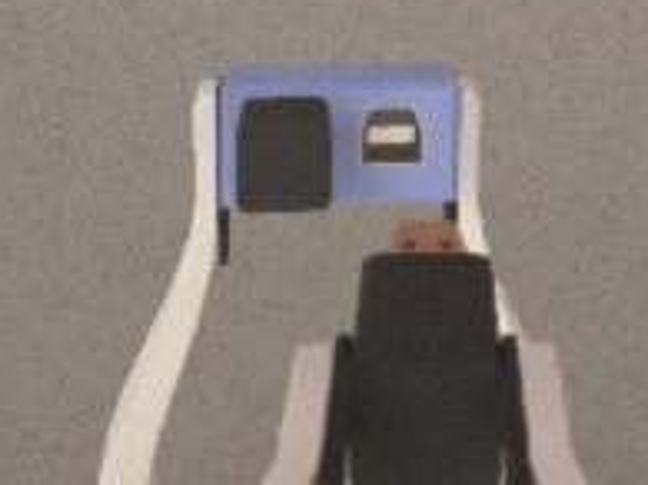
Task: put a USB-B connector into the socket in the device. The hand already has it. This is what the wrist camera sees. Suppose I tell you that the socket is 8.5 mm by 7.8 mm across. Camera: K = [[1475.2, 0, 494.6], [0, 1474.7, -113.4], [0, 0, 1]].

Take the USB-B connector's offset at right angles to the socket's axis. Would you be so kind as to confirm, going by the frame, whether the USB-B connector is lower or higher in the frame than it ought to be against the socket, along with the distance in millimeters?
Lower, 1 mm

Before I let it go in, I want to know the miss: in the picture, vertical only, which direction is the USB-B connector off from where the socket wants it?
Down

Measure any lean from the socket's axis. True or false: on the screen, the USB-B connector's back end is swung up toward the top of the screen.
False

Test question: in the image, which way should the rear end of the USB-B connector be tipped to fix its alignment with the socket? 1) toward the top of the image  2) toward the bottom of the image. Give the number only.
1

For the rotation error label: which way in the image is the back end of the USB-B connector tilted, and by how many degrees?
Left, 5°

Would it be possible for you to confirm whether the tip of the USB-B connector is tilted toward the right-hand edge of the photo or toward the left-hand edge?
It is tilted toward the right-hand edge.
